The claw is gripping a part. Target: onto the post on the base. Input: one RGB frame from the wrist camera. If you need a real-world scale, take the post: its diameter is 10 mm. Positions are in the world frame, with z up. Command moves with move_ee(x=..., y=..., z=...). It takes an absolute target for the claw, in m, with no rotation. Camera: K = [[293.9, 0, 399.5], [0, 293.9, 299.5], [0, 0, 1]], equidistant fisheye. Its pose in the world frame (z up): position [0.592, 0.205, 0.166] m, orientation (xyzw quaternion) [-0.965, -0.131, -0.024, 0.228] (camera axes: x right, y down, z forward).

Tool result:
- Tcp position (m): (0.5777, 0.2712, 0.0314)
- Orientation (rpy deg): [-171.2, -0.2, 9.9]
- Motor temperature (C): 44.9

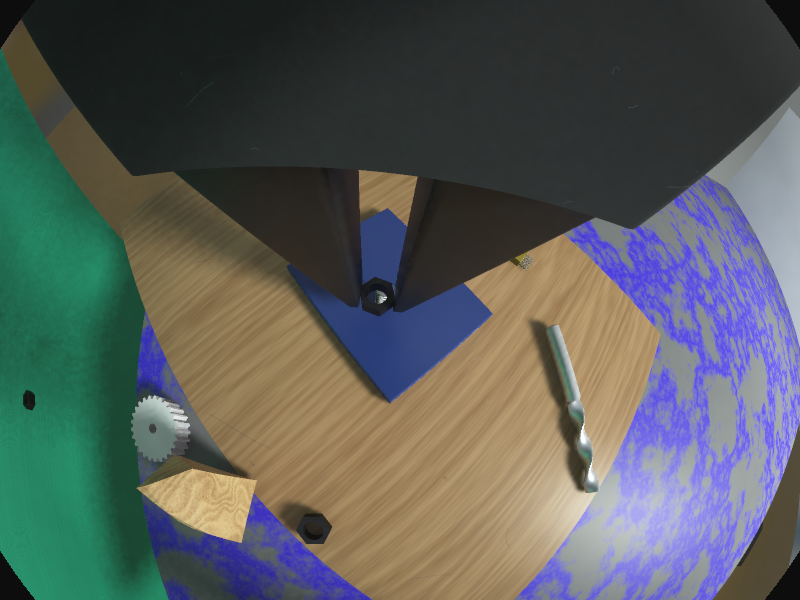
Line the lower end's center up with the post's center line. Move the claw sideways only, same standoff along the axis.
move_ee(x=0.5794, y=0.2814, z=0.0314)
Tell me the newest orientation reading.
[-171.2, -0.2, 9.9]
